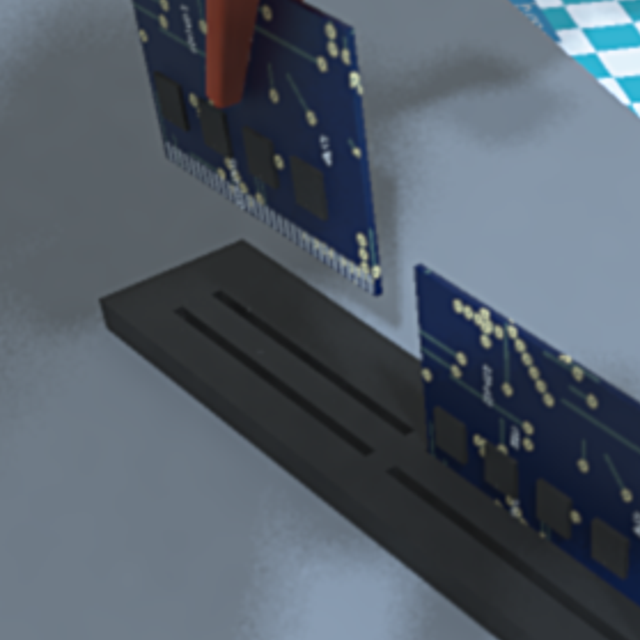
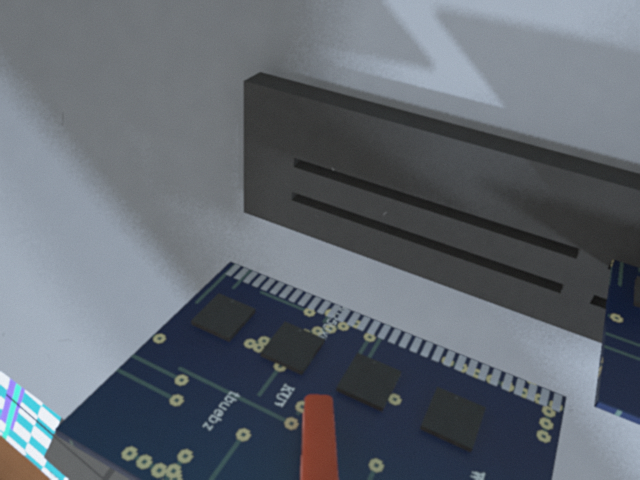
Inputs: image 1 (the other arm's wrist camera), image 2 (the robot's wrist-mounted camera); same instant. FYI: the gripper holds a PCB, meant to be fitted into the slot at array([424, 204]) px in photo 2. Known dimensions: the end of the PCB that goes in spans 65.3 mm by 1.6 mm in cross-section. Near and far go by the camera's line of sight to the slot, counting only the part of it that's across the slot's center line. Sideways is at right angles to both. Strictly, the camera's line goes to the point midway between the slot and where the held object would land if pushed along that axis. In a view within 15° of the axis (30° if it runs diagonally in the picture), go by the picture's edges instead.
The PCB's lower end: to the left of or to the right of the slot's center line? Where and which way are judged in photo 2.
Right
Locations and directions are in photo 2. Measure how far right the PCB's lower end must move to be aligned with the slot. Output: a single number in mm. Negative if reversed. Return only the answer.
-6
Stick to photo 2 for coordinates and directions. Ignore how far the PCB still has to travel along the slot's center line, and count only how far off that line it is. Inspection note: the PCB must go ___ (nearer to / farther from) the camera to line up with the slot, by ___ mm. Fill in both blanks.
Nearer to, 5 mm
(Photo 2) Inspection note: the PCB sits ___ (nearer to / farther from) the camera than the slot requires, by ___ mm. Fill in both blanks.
Farther from, 5 mm
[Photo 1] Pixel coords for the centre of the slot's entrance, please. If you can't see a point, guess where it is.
(307, 358)
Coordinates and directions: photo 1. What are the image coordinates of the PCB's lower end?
(268, 222)
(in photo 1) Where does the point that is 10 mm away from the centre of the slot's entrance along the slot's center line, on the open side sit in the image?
(301, 315)
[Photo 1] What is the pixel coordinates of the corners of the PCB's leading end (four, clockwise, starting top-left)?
(169, 161), (177, 158), (379, 291), (371, 295)
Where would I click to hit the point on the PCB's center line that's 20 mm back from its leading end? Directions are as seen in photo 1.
(250, 115)
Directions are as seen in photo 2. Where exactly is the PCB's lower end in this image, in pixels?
(381, 324)
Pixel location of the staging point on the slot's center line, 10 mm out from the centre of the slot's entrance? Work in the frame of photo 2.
(409, 226)
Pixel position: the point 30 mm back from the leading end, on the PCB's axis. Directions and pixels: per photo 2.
(304, 453)
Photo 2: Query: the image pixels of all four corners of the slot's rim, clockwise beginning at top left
(295, 158), (579, 248), (575, 258), (294, 167)
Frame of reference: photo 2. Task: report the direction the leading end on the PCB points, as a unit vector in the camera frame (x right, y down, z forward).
[0.45, -0.52, 0.72]
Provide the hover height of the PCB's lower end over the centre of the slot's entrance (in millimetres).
34 mm
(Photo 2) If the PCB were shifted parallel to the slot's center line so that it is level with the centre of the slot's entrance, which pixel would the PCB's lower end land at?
(435, 233)
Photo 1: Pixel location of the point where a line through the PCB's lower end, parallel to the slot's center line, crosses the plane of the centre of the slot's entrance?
(293, 379)
